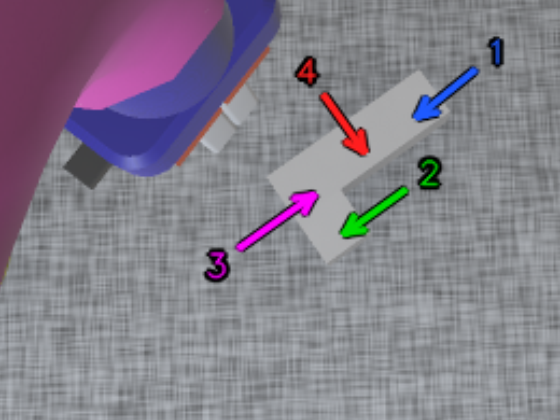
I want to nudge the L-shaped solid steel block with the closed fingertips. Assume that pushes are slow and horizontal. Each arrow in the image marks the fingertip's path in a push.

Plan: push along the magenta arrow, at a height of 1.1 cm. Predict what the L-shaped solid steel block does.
It slides along with almost no turn.
